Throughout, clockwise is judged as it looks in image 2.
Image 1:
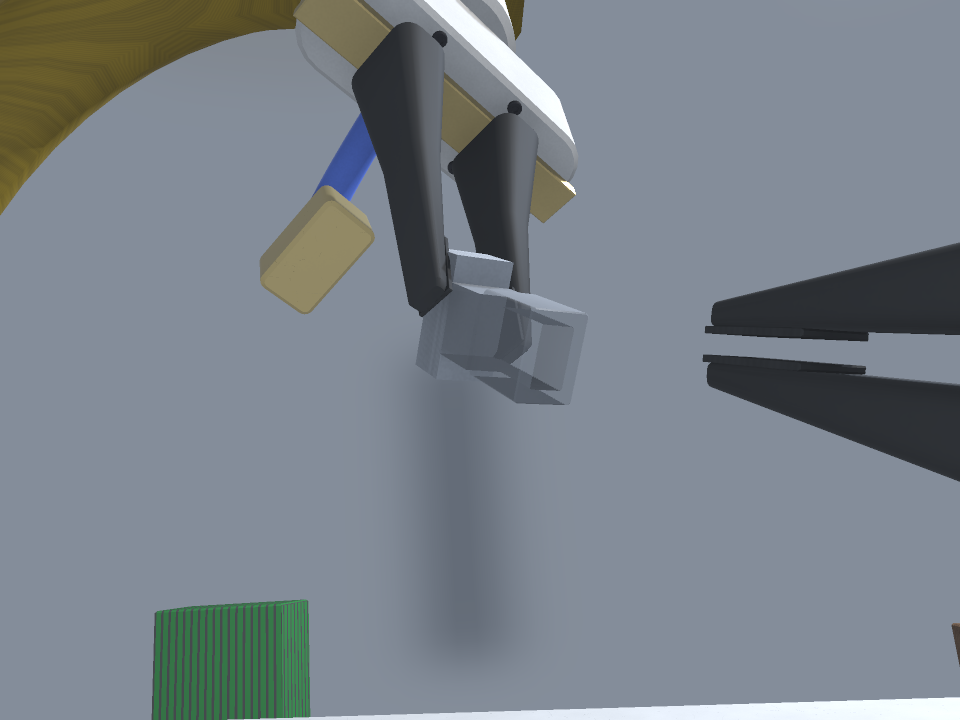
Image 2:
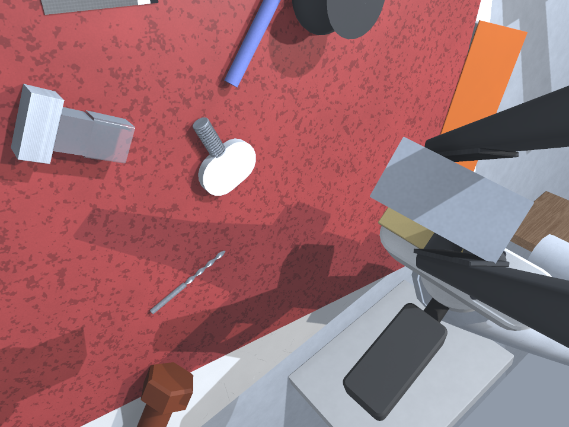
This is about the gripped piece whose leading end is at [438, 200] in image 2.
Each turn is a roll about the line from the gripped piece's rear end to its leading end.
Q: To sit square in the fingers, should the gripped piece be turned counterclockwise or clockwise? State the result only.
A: counterclockwise
